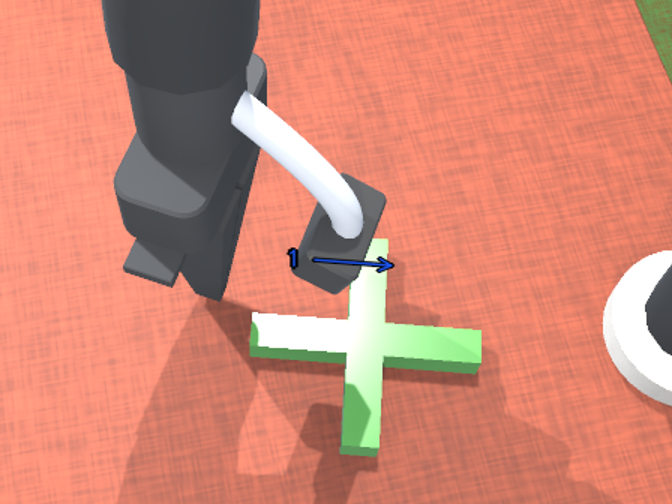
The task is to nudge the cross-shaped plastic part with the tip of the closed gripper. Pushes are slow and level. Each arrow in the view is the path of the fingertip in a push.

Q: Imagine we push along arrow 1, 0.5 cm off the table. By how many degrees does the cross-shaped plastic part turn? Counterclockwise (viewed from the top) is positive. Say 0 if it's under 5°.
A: -24
